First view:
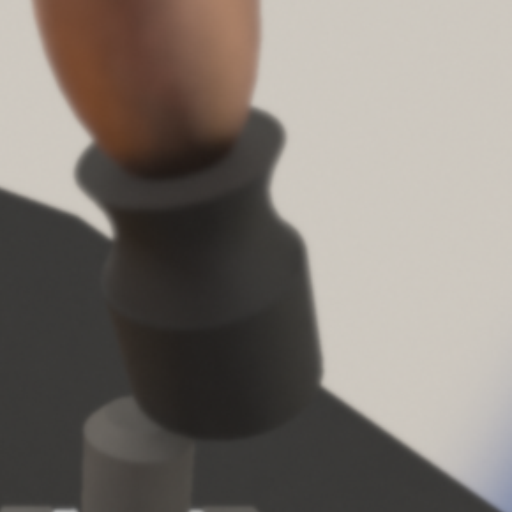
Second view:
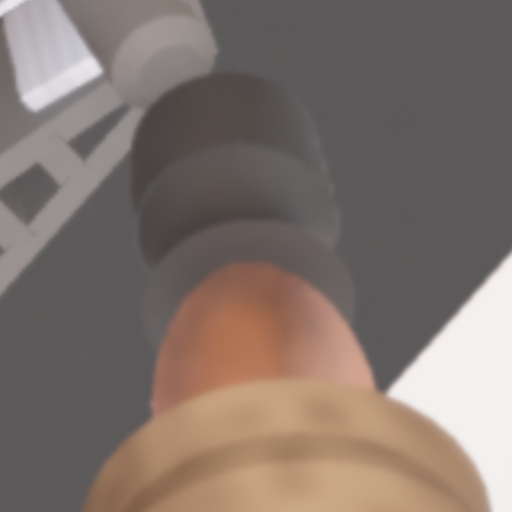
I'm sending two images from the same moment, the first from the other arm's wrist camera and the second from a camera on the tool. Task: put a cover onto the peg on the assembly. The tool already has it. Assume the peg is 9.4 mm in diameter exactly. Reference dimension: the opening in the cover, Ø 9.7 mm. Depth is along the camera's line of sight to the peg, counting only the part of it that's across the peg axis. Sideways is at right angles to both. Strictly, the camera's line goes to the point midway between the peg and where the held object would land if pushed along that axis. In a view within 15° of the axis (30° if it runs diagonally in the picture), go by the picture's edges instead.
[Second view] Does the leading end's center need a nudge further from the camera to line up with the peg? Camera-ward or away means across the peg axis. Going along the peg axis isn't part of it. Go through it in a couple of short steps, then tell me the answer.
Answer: The second view: leading end at (224, 153), peg at (171, 74)
The first view: leading end at (224, 372), peg at (139, 413)
Let g be the gap along the axis, d the offset away from the second view's camera, and s the offset to the right in the second view
s ≈ -0.2 mm
In the second view it looks 7.9 mm out along the axis: 0.66 g + 0.75 d = 7.9
In the first view it looks 6.8 mm across the axis (right is positive): 0.99 d - 0.11 s = 6.8
Solving: g = 4.2 mm, d = 6.8 mm
So: no
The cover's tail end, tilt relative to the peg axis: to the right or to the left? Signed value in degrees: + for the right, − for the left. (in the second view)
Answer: -13
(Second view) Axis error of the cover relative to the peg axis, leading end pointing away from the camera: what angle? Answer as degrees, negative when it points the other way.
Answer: 16
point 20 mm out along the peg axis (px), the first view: (150, 188)
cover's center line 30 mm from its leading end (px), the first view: (152, 39)
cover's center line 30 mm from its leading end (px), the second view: (261, 388)
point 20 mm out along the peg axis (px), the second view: (275, 223)
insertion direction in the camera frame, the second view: [-0.32, -0.52, 0.79]
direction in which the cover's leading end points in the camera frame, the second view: [0.02, -0.45, 0.89]
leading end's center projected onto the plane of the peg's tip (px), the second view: (204, 125)
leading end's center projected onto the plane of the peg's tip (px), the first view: (220, 417)
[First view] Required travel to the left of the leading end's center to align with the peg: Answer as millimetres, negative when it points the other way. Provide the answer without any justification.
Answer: 6.8
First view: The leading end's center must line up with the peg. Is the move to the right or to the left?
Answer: left
